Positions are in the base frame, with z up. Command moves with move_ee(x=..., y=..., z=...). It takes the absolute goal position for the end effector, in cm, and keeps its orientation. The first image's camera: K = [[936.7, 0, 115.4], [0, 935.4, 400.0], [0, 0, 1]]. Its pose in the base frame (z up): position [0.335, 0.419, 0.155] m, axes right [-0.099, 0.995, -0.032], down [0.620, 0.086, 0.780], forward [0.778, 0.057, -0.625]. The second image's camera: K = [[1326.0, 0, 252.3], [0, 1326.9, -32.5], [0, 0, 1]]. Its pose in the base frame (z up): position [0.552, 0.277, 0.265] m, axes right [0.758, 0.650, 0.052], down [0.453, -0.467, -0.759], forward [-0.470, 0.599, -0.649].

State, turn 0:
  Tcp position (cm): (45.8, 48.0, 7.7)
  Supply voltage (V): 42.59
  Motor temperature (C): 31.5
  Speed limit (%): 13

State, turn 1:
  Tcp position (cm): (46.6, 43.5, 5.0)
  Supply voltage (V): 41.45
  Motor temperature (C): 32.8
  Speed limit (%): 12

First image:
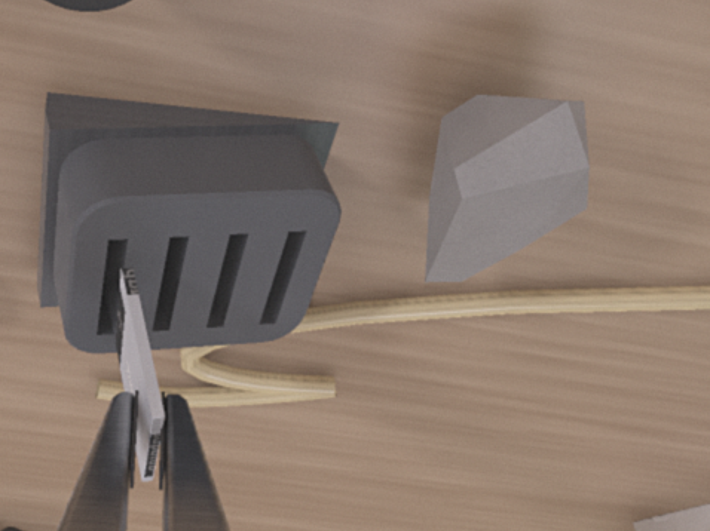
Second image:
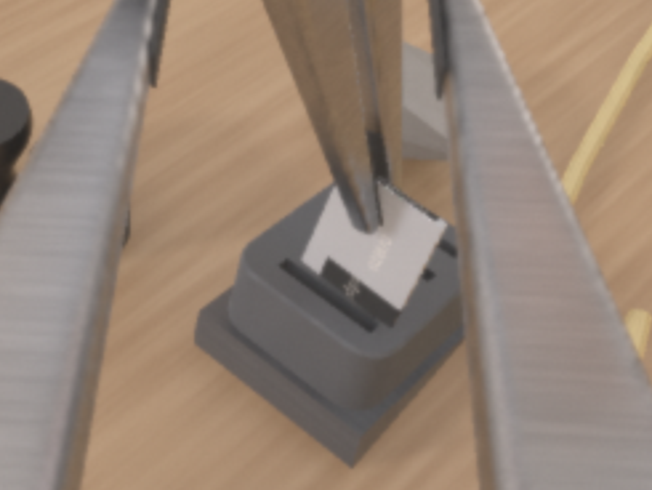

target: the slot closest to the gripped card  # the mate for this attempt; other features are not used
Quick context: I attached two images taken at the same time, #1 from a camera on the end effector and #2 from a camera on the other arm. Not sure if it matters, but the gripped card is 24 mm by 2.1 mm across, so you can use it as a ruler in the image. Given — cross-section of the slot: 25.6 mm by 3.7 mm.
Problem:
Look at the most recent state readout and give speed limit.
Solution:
12%

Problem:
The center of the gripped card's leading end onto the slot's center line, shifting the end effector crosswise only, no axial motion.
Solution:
move_ee(x=46.3, y=43.3, z=5.0)

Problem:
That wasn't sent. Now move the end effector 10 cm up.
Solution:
move_ee(x=46.6, y=43.5, z=15.0)

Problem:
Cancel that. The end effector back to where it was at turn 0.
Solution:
move_ee(x=45.8, y=48.0, z=7.7)
